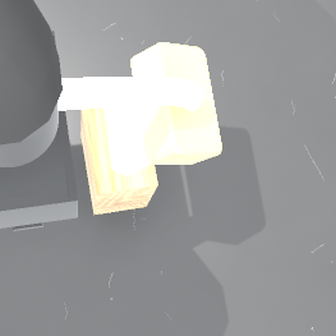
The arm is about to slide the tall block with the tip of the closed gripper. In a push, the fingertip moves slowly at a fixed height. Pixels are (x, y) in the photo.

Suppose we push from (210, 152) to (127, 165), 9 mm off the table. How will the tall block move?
It slides along with almost no turn.
